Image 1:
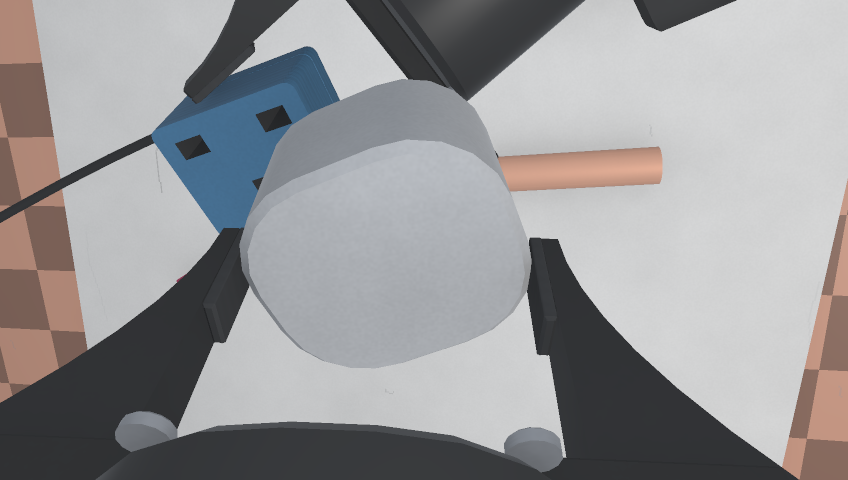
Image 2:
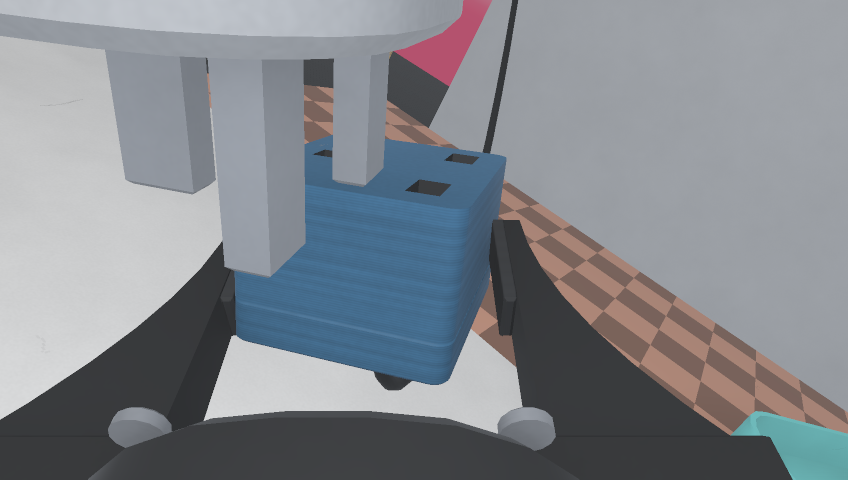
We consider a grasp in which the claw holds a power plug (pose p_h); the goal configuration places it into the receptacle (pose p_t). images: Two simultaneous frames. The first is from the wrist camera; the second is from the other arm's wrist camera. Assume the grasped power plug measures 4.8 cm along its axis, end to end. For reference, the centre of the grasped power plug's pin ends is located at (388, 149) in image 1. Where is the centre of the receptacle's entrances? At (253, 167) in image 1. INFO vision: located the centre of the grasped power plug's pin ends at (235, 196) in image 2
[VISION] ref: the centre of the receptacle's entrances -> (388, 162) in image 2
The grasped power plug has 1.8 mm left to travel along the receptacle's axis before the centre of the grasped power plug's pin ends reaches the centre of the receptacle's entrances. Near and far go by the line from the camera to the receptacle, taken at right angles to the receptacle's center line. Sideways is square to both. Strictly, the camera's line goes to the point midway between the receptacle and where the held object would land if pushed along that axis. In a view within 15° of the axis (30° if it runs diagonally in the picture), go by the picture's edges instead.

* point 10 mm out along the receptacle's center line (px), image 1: (241, 189)
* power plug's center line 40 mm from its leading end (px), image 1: (389, 246)
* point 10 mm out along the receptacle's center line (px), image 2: (393, 97)
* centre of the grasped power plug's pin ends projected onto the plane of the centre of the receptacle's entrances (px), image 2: (235, 212)
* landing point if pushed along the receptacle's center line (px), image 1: (389, 146)

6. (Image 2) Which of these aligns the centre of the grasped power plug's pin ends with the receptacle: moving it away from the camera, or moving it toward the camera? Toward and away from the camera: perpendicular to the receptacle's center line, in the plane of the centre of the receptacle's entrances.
away

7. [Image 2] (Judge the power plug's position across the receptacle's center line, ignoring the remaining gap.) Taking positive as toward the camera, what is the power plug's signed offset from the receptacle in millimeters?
+28 mm

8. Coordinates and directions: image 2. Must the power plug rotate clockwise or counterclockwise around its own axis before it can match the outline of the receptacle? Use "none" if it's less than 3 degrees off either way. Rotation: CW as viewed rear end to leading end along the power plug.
none

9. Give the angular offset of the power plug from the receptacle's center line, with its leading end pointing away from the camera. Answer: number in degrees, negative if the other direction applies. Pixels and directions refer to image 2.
6

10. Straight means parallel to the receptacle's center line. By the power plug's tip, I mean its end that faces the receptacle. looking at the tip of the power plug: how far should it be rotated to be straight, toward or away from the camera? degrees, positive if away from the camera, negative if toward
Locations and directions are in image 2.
-6°

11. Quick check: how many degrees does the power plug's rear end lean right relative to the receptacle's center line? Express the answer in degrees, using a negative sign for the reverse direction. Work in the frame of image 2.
-1

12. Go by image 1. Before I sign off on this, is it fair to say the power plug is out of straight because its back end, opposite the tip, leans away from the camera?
No

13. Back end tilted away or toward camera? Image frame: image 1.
toward

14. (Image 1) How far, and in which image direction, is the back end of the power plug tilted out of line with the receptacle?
4° to the right

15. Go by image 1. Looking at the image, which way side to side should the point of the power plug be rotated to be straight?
Right
